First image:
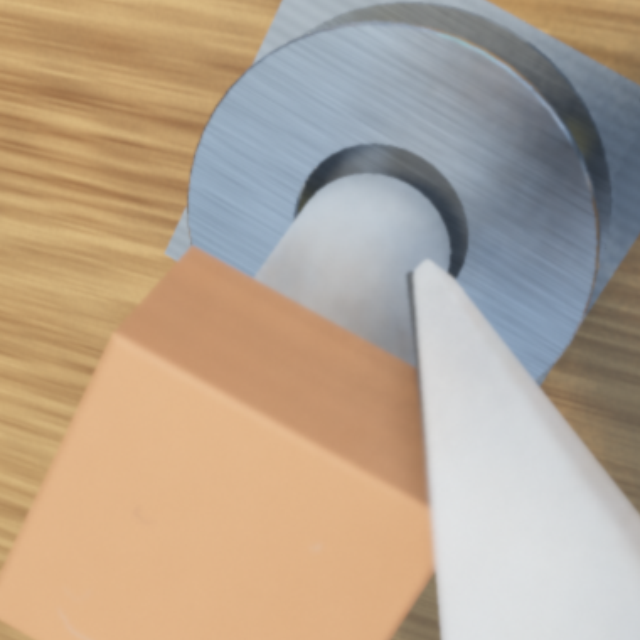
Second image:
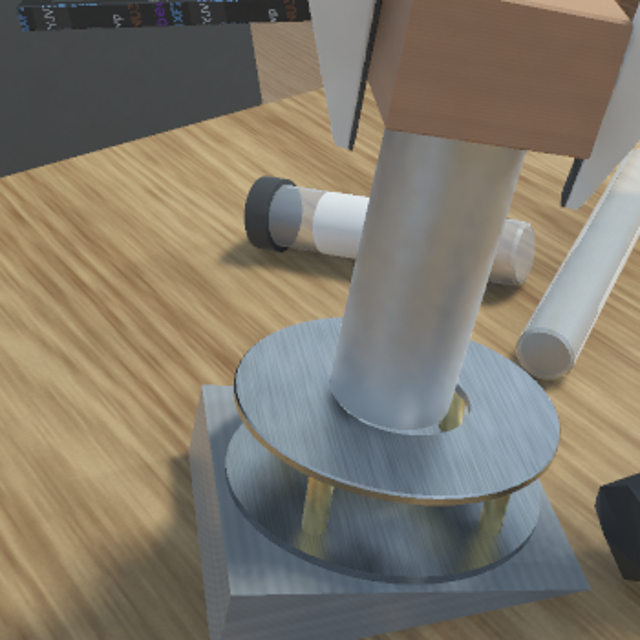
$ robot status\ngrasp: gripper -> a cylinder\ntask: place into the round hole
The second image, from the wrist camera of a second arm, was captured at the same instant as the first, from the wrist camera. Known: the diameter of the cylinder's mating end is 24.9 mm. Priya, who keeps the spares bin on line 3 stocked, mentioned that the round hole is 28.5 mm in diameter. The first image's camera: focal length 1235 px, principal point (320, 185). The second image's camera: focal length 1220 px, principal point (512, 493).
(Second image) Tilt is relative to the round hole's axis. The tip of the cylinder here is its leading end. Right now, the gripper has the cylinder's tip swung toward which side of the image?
Left
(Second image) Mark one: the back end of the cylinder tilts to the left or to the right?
right
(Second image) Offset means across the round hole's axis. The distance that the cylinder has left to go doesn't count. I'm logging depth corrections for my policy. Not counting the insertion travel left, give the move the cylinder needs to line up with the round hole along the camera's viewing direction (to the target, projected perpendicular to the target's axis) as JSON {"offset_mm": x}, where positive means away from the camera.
{"offset_mm": 1.2}
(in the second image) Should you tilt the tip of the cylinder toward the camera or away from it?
toward
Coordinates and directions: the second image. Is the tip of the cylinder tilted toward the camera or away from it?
away
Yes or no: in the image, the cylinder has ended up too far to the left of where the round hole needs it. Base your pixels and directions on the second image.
Yes
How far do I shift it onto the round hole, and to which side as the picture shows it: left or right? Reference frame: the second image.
2.6 mm to the right
